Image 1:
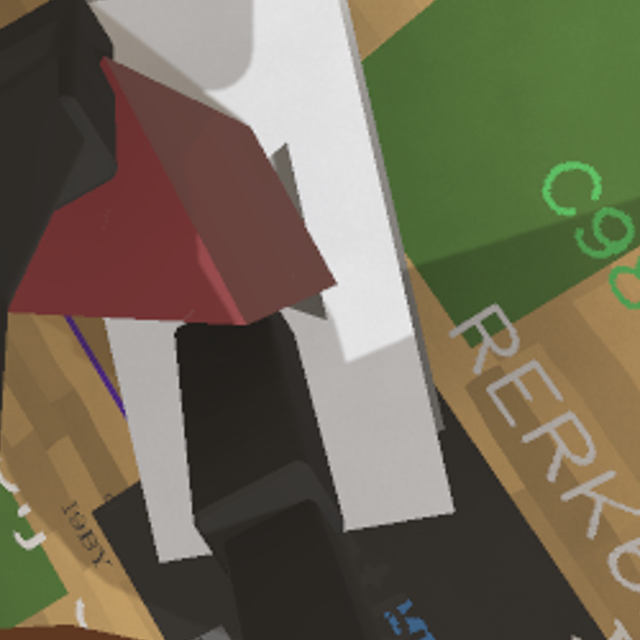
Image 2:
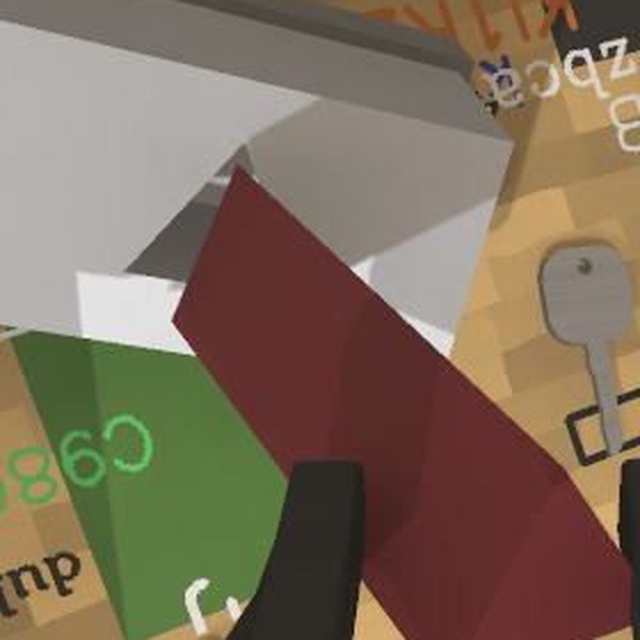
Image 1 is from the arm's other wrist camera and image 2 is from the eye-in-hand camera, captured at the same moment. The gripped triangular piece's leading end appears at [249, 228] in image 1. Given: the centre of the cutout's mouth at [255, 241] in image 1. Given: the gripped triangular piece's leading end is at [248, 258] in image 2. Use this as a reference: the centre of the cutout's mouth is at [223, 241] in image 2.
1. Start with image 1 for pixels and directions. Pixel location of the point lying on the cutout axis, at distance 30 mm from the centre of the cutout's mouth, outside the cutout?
[252, 284]
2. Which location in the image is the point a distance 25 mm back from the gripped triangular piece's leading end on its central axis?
[227, 228]
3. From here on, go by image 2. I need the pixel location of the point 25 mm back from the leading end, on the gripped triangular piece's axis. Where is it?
[297, 312]
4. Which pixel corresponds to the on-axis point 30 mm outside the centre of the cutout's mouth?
[236, 310]
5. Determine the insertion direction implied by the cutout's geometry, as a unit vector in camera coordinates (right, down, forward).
[-0.25, -0.53, 0.81]
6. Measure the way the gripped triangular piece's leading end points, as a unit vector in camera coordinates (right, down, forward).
[-0.48, -0.48, 0.74]
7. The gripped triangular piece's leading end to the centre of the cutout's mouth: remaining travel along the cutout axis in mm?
6.7 mm
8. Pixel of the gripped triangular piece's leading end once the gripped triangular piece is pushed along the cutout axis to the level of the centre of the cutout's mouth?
[244, 244]
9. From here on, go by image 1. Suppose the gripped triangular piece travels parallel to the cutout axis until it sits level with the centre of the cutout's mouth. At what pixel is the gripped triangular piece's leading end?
[249, 220]
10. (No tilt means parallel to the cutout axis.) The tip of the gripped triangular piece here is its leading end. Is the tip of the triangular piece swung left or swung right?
It's swung right.
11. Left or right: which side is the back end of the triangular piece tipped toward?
Left
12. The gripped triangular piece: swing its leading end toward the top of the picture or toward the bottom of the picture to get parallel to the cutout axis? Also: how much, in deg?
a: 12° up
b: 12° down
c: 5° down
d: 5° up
a
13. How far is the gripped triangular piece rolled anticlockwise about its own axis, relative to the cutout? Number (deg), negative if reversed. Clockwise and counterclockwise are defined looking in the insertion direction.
17
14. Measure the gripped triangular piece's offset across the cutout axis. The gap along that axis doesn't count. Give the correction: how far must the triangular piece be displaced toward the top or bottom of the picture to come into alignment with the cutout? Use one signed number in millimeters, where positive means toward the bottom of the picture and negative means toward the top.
+3.7 mm
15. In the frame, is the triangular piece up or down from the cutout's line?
It's up from the line in the frame.
